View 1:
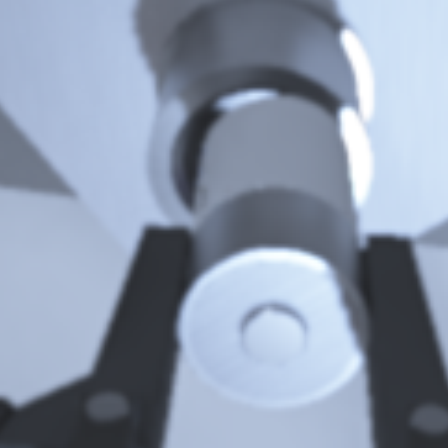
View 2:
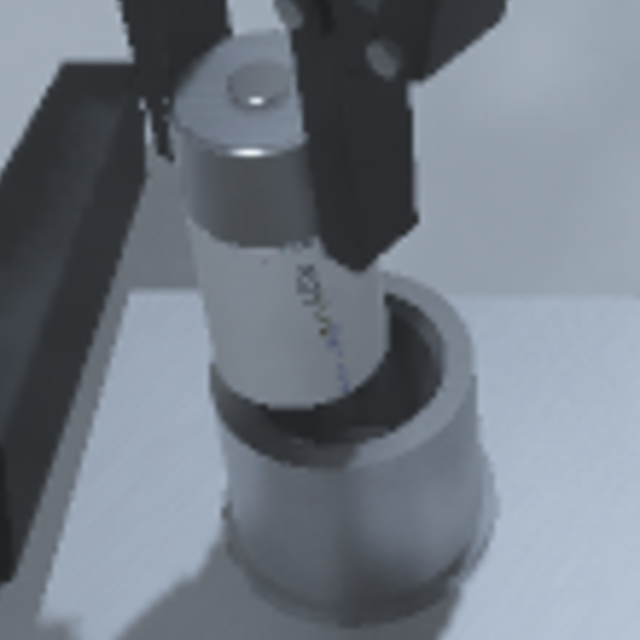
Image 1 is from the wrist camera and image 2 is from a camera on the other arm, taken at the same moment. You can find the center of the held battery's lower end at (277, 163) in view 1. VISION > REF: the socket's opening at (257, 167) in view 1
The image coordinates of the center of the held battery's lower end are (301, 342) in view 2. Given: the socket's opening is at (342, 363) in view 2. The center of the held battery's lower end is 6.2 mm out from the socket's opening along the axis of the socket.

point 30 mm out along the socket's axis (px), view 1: (250, 256)
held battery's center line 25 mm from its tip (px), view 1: (275, 237)
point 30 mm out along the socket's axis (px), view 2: (324, 222)
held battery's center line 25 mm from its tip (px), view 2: (282, 222)
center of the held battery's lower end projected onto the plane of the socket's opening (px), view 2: (305, 370)
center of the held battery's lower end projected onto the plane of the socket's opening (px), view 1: (277, 146)
